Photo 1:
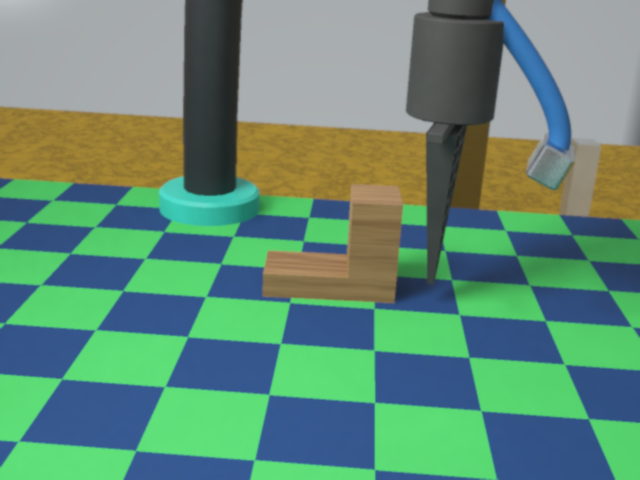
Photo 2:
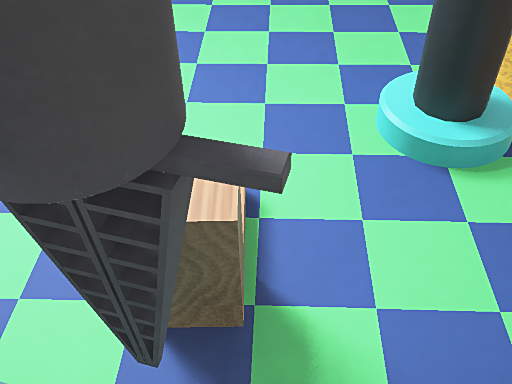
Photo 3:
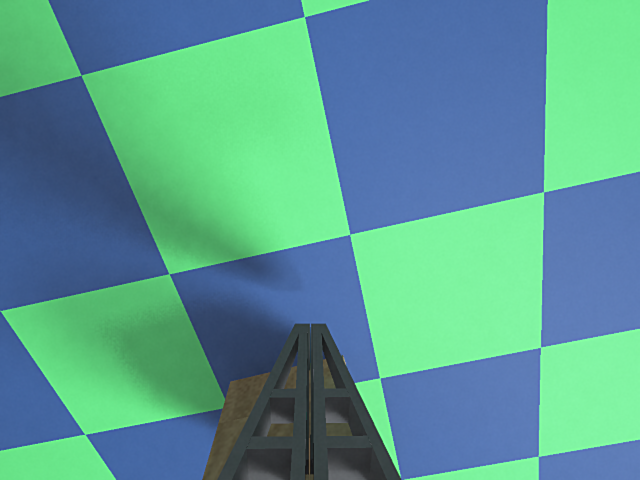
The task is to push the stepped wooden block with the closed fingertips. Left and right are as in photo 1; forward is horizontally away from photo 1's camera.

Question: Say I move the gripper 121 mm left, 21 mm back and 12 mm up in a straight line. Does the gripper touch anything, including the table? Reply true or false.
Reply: true
